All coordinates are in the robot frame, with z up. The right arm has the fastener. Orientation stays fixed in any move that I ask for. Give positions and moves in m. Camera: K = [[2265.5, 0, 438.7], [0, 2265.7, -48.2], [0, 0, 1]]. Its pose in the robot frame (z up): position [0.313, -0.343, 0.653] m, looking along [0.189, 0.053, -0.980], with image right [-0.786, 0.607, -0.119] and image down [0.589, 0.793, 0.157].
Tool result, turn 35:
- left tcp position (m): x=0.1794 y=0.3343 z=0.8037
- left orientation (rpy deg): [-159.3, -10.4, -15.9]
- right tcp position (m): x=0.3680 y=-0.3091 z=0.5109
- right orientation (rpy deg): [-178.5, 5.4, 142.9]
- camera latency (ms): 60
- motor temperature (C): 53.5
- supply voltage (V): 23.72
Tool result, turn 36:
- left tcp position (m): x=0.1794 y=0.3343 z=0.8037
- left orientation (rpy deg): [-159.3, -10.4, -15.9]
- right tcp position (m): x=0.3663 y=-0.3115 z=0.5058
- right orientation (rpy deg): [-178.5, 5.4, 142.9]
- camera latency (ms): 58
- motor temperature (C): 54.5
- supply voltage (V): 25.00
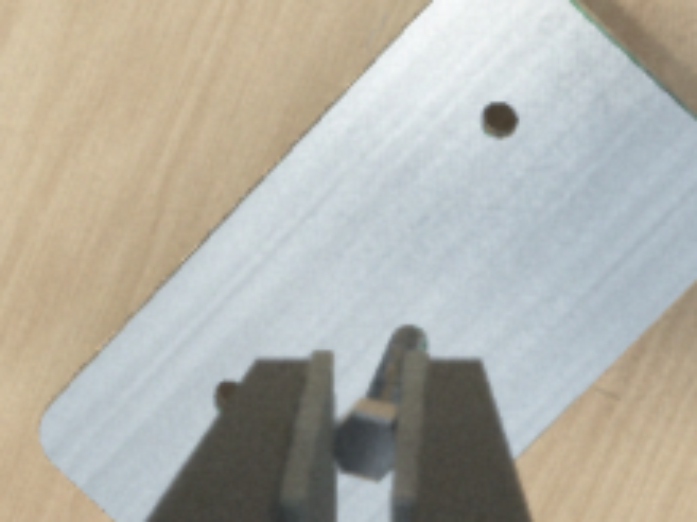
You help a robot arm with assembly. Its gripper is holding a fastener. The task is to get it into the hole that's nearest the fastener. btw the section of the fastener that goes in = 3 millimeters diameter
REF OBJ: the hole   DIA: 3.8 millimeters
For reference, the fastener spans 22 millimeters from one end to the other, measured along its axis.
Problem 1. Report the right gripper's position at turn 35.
x=0.3680 y=-0.3091 z=0.5109

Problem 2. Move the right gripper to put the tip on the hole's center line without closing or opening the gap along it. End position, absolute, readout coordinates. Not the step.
x=0.3664 y=-0.3115 z=0.5058

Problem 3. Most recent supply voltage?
25.00 V
